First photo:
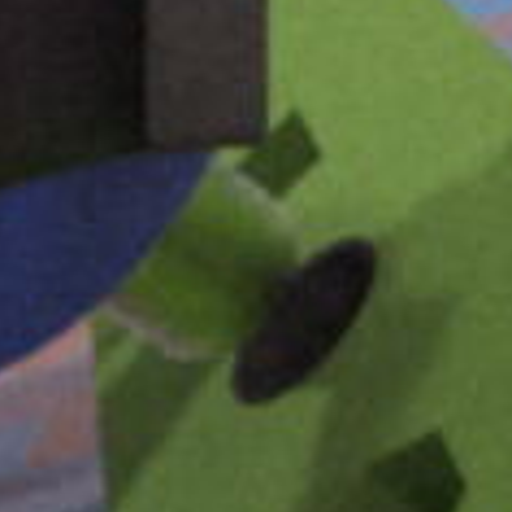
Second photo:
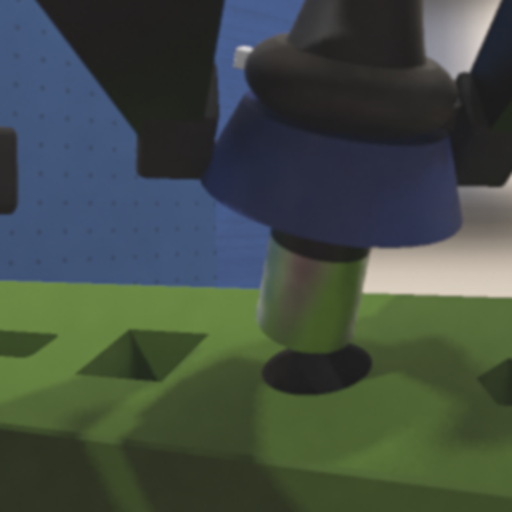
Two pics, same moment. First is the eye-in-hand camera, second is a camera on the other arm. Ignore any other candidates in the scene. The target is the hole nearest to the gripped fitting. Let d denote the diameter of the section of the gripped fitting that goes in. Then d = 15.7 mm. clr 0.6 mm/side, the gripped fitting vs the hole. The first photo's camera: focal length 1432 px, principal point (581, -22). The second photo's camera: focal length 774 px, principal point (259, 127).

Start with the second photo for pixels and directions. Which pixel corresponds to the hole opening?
(316, 366)
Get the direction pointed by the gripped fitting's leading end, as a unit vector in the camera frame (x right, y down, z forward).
[-0.15, 0.95, 0.27]
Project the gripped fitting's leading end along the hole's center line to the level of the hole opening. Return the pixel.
(310, 371)
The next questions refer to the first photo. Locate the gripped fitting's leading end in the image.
(228, 279)
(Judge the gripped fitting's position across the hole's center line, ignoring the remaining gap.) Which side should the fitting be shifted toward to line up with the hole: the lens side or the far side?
the lens side
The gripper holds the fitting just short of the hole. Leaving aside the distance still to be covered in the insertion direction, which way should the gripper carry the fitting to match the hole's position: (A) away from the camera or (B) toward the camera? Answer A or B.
B
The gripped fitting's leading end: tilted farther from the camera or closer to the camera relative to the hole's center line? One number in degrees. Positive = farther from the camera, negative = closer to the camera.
17
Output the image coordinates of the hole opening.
(303, 318)
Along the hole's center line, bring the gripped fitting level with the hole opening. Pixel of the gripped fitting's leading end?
(289, 329)
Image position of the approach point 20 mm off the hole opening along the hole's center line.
(140, 182)
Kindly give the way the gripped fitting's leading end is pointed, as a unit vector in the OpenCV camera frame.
[0.47, 0.59, 0.66]
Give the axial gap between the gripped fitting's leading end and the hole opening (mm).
8 mm
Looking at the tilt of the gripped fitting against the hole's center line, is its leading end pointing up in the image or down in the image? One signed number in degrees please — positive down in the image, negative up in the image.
-3
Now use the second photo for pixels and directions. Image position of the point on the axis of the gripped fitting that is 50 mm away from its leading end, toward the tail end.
(362, 15)
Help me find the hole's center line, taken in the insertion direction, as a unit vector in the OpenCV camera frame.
[0.14, 0.98, 0.17]
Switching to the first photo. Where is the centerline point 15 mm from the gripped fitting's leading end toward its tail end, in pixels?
(113, 197)
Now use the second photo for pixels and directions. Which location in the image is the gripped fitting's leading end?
(304, 326)
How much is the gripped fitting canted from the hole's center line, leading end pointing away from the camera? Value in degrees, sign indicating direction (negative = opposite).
6
